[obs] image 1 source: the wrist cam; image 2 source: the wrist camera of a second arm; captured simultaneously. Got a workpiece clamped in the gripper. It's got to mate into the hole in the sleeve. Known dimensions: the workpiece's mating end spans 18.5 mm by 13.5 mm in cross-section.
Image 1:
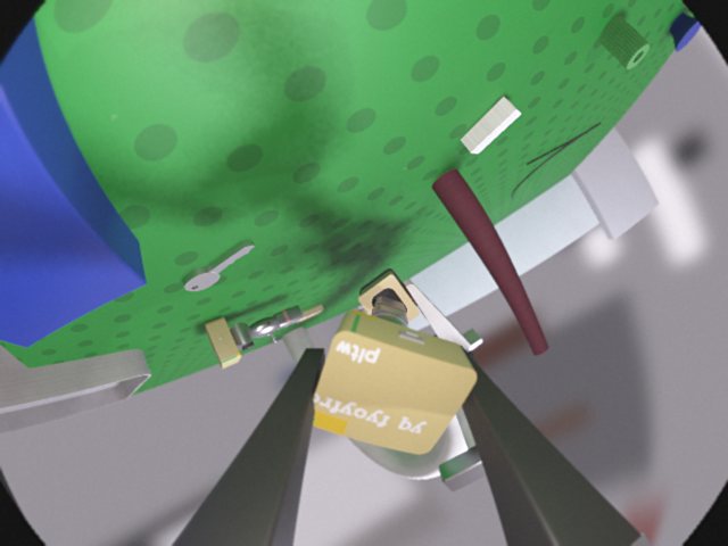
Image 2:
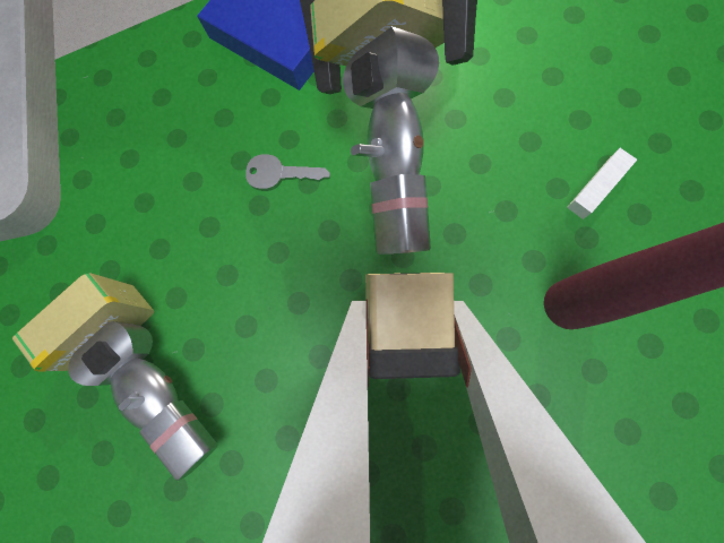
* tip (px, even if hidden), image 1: (388, 309)
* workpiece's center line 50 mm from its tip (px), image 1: (388, 345)
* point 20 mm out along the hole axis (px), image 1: (390, 314)
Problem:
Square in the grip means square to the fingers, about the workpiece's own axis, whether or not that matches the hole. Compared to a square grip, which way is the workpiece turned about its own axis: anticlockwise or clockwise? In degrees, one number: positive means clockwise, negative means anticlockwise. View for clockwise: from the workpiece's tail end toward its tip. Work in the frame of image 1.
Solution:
19
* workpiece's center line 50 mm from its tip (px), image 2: (391, 109)
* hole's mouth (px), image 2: (405, 273)
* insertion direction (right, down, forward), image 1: [0.06, -0.10, 0.99]
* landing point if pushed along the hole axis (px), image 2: (403, 273)
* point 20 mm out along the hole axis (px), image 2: (404, 217)
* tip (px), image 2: (403, 252)
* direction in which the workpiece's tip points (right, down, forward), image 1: [0.09, -0.17, 0.98]
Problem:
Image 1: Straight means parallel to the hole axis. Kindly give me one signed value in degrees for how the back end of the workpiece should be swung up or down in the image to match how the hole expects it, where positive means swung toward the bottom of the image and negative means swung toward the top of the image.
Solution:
-4°
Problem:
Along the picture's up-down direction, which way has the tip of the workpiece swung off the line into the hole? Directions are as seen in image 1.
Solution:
Upward
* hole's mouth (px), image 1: (389, 306)
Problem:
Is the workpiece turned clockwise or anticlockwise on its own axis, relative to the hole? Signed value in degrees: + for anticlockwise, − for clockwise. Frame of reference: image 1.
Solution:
34
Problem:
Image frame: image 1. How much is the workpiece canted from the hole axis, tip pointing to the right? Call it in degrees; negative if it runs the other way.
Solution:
1
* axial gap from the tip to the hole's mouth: 7.5 mm
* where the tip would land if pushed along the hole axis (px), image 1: (388, 306)
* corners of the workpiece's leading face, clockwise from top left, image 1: (378, 294), (405, 304), (398, 323), (371, 314)
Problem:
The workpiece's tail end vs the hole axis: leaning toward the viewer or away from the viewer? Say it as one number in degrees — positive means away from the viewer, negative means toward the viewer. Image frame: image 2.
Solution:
-3
